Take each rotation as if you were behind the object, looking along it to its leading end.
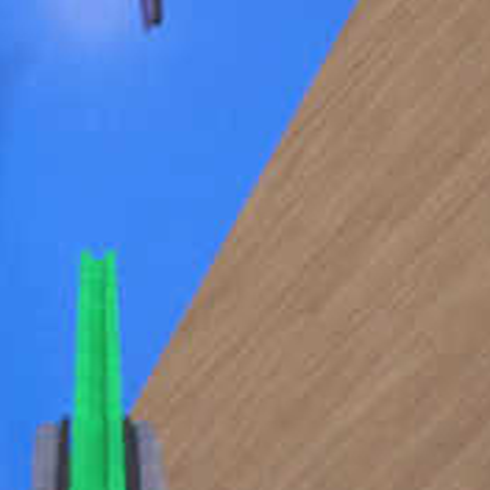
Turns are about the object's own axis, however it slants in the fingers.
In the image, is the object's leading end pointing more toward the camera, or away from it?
Away
